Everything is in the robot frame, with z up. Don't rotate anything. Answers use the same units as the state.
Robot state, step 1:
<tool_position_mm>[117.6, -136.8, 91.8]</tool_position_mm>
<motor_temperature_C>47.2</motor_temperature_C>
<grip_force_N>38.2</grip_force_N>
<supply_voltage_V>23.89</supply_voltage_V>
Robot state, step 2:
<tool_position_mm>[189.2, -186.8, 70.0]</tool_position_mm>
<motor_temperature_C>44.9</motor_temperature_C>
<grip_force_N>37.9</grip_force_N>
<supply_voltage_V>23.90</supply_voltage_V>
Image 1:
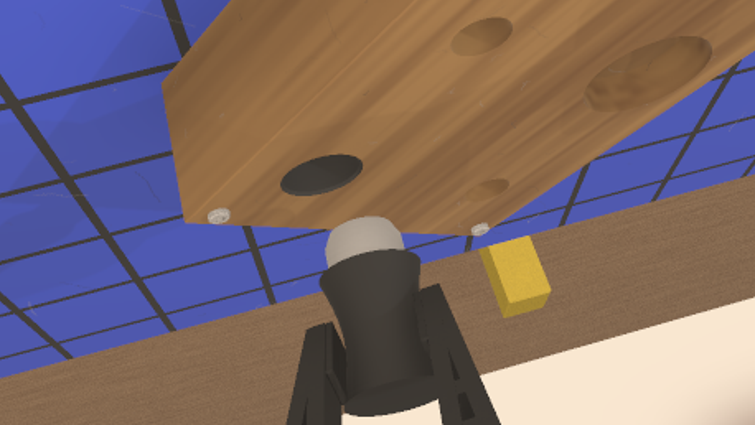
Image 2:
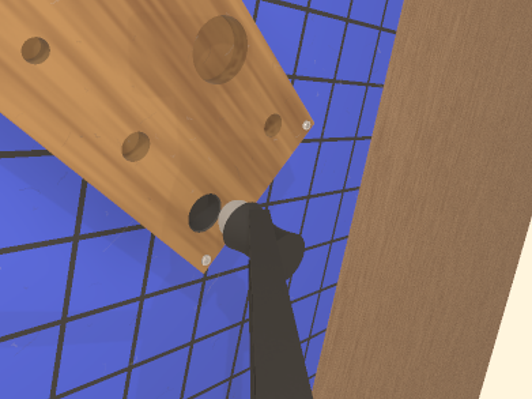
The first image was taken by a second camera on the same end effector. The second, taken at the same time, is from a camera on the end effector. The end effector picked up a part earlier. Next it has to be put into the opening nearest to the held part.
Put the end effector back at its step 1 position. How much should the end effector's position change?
[-71.6, 50.0, 21.8]
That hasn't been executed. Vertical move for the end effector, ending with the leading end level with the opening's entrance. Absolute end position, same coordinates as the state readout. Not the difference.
[189.2, -186.8, 56.8]
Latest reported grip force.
37.9 N
